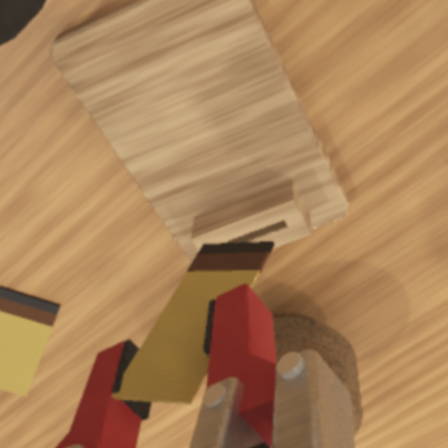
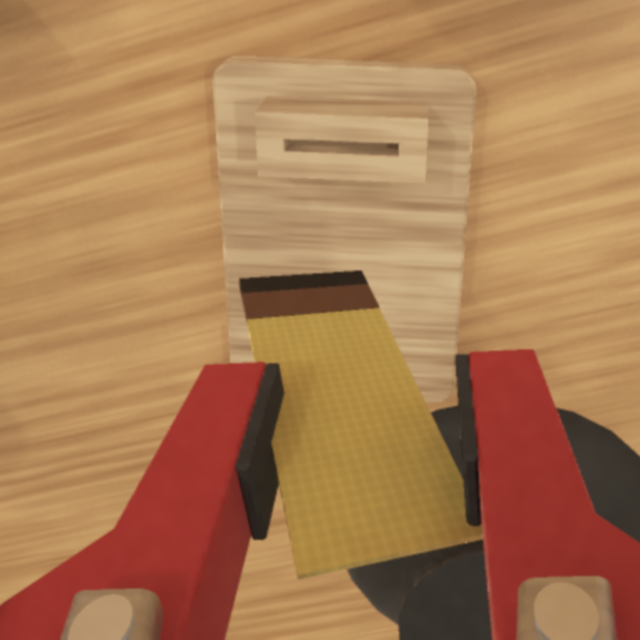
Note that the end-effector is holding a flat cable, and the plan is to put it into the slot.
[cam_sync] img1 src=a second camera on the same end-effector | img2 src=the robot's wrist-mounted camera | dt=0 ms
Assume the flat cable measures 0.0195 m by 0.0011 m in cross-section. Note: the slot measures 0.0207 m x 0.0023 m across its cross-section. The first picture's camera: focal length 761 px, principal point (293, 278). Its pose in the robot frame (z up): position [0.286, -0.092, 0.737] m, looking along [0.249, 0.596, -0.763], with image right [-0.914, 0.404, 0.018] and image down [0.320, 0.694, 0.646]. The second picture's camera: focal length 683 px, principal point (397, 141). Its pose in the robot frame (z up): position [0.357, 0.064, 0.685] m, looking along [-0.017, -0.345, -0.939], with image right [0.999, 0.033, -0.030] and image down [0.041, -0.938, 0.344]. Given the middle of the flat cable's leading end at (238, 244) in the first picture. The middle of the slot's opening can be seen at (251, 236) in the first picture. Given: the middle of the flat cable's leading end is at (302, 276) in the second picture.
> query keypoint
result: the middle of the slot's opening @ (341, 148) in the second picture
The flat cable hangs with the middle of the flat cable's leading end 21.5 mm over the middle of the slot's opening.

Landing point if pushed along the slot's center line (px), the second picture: (320, 215)
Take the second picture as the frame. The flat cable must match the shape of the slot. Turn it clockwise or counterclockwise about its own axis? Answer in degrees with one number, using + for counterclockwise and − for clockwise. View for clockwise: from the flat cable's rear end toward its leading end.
6
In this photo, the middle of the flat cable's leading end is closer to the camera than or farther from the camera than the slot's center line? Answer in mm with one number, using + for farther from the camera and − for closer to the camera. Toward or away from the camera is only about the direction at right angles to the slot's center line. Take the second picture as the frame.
14.2
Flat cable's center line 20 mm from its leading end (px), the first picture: (205, 302)
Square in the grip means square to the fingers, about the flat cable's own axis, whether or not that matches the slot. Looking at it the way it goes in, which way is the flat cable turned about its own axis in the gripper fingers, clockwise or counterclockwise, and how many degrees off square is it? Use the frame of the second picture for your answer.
13° clockwise
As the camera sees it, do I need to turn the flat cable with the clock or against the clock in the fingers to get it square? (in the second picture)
against
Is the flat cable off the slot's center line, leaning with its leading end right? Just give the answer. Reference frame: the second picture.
No
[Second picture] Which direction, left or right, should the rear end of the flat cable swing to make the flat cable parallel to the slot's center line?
Left
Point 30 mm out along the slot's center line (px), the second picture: (318, 224)
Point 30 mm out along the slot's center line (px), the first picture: (248, 311)
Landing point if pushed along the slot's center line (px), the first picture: (241, 193)
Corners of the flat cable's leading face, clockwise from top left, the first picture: (203, 243), (273, 240), (275, 244), (205, 247)
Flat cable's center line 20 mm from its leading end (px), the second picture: (331, 361)
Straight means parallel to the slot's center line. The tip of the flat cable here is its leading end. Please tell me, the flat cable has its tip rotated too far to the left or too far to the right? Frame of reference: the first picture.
Too far to the right.
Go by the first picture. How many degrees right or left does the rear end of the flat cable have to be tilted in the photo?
19° right.
